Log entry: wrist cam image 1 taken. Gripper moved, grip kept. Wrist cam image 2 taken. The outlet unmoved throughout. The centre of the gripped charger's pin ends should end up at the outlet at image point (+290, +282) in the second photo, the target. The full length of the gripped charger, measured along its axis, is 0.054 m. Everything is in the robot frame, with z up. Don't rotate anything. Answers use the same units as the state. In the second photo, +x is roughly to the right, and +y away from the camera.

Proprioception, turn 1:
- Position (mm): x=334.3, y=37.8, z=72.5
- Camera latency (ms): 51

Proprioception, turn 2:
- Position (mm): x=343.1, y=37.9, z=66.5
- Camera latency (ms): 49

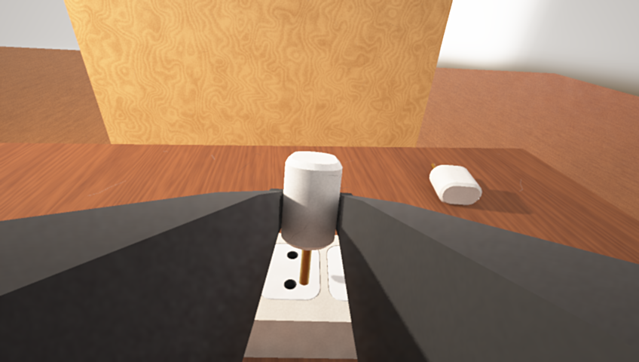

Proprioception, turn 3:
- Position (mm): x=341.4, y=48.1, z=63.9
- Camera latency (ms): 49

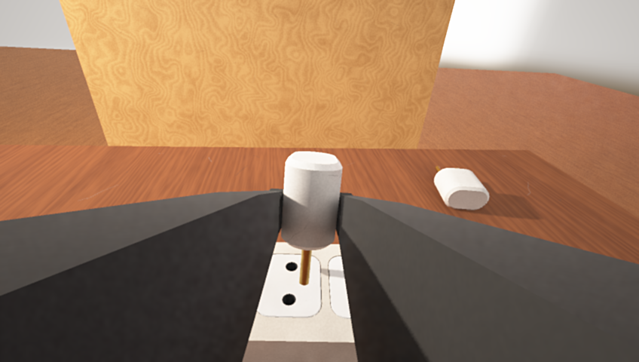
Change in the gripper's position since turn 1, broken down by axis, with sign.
x=7.1, y=10.3, z=-8.6
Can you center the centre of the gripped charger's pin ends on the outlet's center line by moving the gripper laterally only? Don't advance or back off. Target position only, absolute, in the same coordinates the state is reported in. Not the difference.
x=335.1, y=47.0, z=63.9
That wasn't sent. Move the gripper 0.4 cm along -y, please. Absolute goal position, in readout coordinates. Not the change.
x=341.4, y=44.1, z=63.9
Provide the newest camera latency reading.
49 ms
